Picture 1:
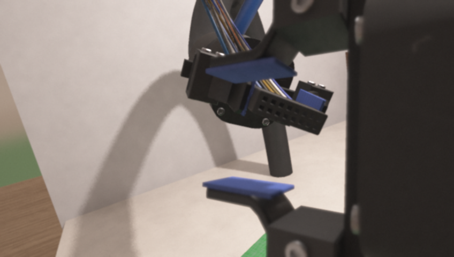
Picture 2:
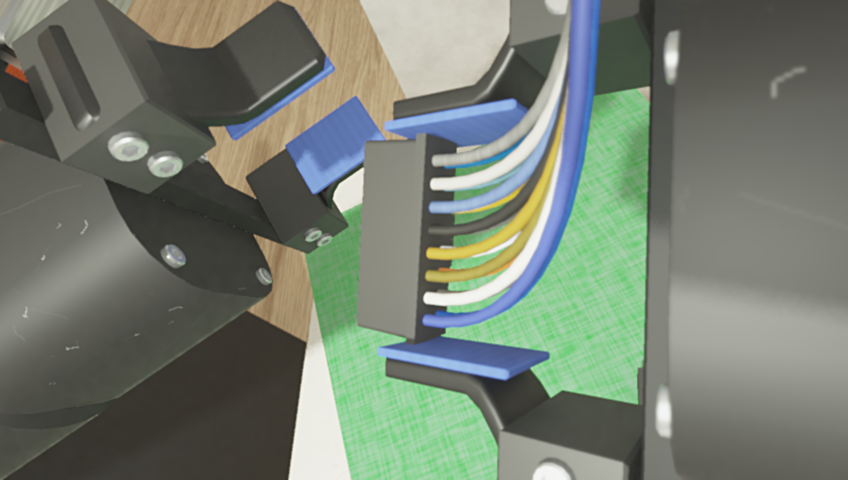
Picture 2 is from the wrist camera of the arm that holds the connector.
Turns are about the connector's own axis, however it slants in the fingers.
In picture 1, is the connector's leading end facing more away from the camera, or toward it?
Toward
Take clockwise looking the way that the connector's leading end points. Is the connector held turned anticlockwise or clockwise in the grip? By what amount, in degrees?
5° anticlockwise
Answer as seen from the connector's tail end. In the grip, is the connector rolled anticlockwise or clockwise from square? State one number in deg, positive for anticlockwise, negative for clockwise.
+5
